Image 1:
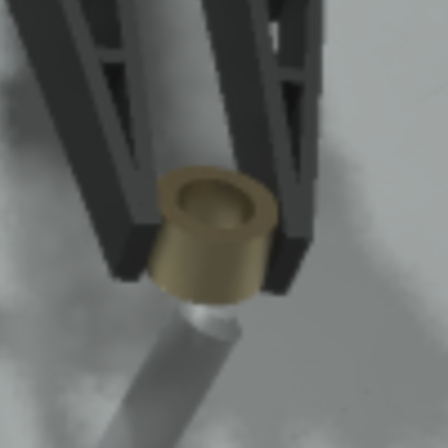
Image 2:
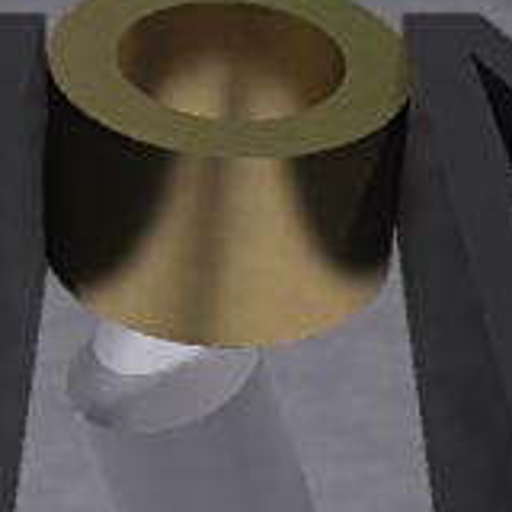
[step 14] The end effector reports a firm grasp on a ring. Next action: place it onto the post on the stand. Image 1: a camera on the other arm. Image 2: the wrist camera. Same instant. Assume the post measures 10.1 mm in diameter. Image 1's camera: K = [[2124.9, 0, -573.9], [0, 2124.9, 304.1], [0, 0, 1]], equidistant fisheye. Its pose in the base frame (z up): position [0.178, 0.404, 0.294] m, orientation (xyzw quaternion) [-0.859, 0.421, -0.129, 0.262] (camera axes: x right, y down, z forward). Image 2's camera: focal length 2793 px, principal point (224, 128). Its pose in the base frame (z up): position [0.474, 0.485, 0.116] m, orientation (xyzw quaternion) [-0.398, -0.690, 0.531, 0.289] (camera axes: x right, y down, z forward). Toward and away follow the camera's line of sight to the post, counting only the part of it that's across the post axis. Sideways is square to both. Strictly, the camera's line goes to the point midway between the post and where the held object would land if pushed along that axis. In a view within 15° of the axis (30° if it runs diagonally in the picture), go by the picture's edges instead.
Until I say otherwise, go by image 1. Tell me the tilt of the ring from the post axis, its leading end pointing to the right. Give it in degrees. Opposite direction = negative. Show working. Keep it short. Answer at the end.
Leading end at (202, 267)
10 mm back along its center line: (215, 206)
If it were straight, that would be at (235, 206)
The difference has a component of 17.6 px to the left
At about 7.56 px/mm, that's 17.6 / 7.56 = 2.3 mm
Its tail end leans asin(2.3 / 10) = 13° that way, so its leading end points to the right
Answer: 13
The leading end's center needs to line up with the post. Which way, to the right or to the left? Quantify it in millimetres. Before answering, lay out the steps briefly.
Leading end at (202, 267), post at (215, 305)
Gap along the axis ≈ 4.7 mm
Pushed straight on, it lands at (187, 295)
Its miss has a component of 29.9 px to the left
Scale that way ≈ 7.34 px/mm
Offset = 29.9 / 7.34 = 4.1 mm
Answer: 4.1 mm right
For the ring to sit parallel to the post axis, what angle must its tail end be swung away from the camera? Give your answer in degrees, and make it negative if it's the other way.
13
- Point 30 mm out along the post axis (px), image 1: (315, 121)
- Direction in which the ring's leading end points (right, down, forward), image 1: [0.05, 0.78, 0.63]
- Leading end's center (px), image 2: (216, 246)
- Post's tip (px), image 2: (152, 331)
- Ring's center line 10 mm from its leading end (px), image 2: (230, 69)
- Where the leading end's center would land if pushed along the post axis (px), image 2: (239, 317)
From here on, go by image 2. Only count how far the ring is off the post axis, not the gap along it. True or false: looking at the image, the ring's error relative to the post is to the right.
True
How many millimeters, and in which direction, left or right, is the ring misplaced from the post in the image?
4.3 mm, right
